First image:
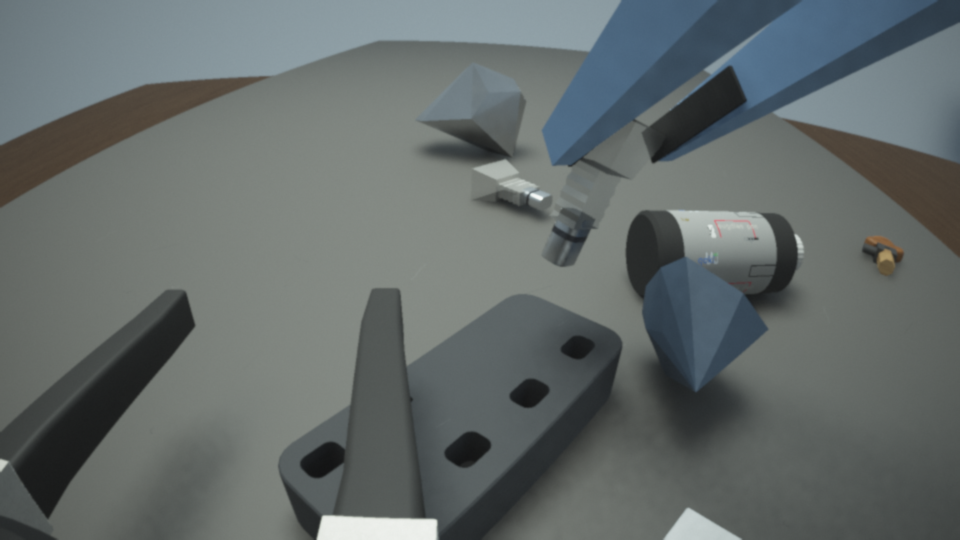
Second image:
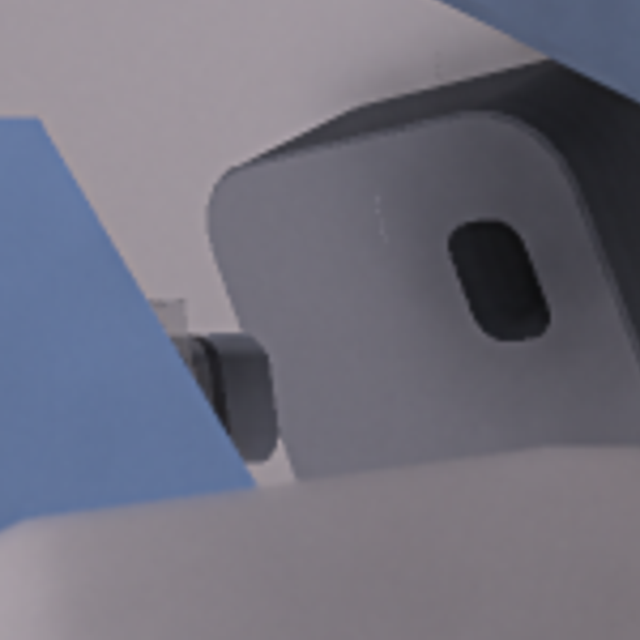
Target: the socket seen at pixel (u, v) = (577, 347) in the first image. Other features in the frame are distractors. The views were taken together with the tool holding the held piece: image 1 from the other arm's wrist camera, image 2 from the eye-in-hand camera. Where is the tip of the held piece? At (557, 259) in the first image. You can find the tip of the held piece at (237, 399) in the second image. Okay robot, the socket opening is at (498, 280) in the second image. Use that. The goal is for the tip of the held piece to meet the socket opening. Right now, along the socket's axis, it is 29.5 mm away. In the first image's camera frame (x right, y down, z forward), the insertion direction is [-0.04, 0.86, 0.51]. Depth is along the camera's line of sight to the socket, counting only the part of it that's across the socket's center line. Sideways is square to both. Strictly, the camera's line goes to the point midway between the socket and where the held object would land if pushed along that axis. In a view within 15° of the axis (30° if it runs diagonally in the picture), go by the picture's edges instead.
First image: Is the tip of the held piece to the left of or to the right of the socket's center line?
Left
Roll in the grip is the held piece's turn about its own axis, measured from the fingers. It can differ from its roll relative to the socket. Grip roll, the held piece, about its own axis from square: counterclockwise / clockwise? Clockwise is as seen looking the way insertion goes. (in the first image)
Counterclockwise
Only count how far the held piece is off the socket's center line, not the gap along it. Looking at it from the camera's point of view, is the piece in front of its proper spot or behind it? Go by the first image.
behind
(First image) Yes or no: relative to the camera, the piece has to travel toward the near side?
Yes
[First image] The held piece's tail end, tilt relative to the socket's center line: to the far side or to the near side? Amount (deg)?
12° to the far side
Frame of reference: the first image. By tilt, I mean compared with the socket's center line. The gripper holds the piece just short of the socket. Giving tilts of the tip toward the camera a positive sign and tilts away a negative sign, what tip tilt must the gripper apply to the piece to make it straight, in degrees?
-12°
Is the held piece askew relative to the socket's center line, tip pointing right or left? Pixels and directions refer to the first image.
Left
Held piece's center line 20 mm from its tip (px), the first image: (583, 204)
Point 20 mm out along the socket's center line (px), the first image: (586, 298)
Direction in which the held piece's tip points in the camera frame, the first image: [-0.36, 0.86, 0.35]
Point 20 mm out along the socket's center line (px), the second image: (390, 350)
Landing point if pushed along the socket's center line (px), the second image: (403, 296)
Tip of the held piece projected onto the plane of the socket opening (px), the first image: (547, 333)
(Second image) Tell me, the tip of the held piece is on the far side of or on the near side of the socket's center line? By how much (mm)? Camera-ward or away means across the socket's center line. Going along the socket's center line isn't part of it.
12 mm to the far side
